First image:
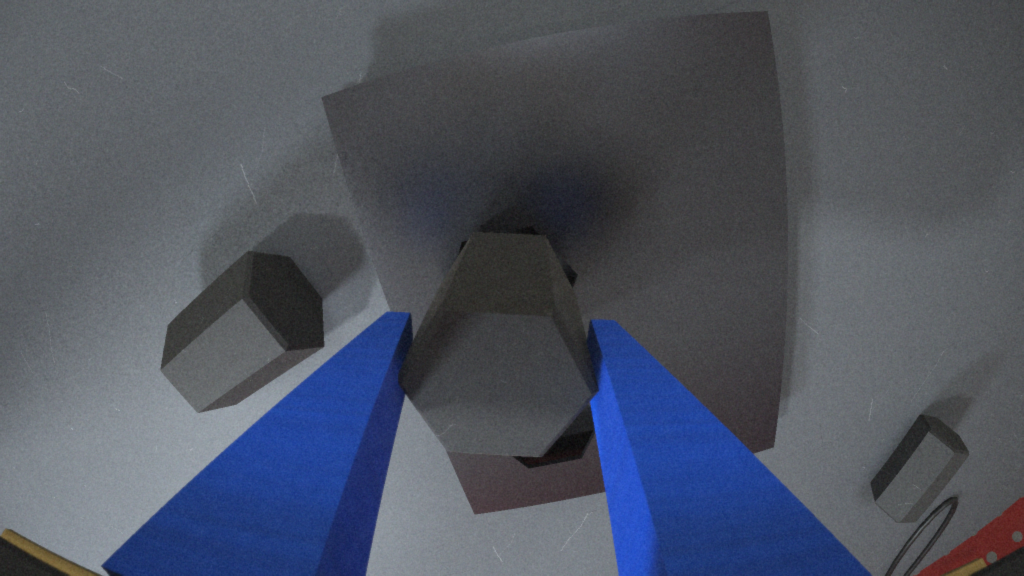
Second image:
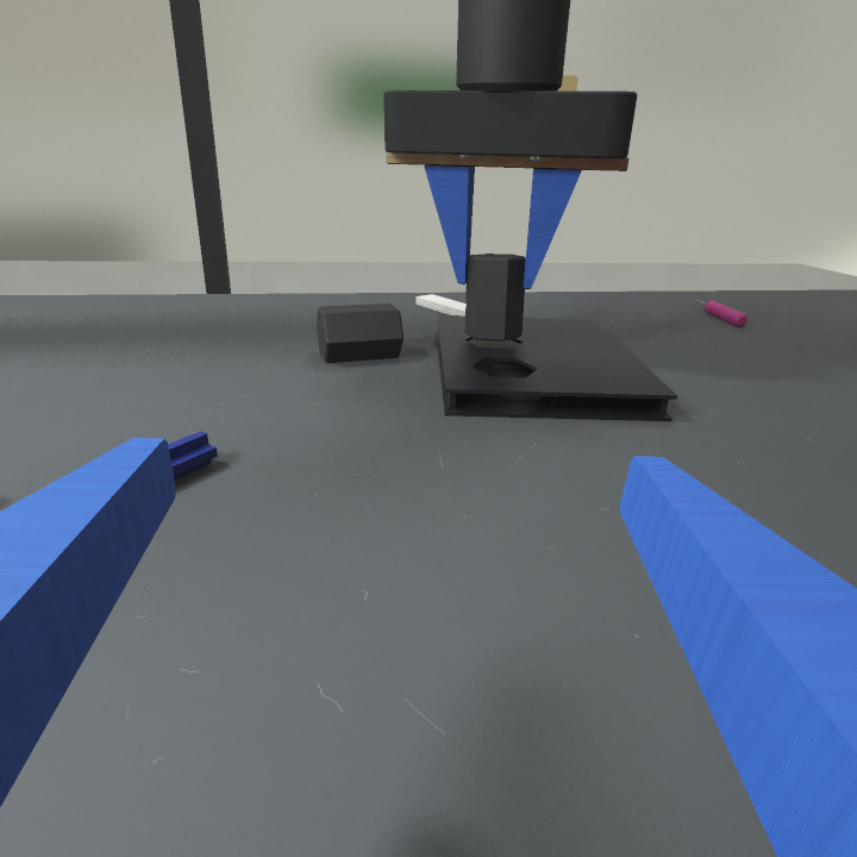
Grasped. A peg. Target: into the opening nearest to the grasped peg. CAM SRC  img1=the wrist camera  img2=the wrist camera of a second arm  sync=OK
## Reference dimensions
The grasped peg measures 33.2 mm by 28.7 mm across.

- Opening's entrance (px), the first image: (510, 289)
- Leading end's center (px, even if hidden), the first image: (507, 290)
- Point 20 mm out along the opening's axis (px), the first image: (511, 328)
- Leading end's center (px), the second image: (493, 335)
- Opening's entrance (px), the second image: (493, 341)
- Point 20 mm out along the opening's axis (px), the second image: (496, 306)
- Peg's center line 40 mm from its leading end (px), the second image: (496, 264)
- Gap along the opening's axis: 3 mm
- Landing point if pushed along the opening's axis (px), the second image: (492, 340)
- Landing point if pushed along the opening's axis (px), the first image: (507, 285)
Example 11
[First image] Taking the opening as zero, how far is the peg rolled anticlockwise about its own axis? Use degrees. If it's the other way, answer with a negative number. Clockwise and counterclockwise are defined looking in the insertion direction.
-16
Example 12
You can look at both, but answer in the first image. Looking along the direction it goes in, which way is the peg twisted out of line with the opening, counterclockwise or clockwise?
It's twisted 16° clockwise out of line.
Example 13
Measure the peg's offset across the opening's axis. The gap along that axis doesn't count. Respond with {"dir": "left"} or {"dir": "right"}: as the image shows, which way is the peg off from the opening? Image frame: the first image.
{"dir": "left"}
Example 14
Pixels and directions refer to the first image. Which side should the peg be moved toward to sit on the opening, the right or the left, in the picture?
right
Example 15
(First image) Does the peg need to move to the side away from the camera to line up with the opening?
Yes
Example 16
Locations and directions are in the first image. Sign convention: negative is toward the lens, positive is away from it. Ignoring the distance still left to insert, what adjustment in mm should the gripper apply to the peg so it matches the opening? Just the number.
1
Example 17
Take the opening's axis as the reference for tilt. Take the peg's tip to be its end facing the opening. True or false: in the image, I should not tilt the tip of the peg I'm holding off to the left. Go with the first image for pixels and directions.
False
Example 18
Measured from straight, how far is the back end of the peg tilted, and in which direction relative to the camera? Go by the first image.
3°, toward the camera
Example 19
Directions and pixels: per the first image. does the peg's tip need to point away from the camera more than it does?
no
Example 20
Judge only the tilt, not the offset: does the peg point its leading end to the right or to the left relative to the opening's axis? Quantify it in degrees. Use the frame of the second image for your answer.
Right, 2 degrees
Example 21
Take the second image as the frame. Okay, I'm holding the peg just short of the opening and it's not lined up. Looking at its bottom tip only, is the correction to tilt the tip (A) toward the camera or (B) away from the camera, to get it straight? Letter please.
B
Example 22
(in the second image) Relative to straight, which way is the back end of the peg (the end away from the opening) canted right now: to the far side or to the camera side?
Far side
